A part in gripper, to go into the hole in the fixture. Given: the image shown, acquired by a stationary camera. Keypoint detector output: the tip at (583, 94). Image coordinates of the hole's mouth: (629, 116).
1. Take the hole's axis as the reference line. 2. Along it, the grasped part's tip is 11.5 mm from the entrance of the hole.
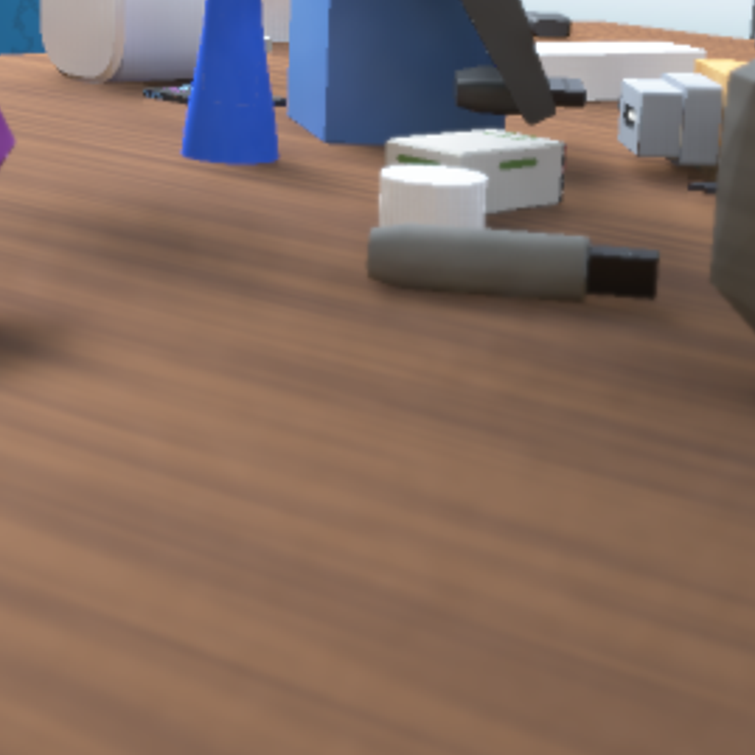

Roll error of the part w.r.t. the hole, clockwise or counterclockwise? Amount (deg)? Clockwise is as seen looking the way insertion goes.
6 degrees clockwise

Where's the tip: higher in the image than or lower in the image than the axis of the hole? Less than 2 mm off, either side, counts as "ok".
higher

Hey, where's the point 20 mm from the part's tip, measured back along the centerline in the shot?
(499, 90)

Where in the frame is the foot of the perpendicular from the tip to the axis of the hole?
(582, 114)

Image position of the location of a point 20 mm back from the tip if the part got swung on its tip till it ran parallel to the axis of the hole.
(500, 90)

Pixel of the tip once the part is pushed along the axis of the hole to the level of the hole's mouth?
(630, 96)
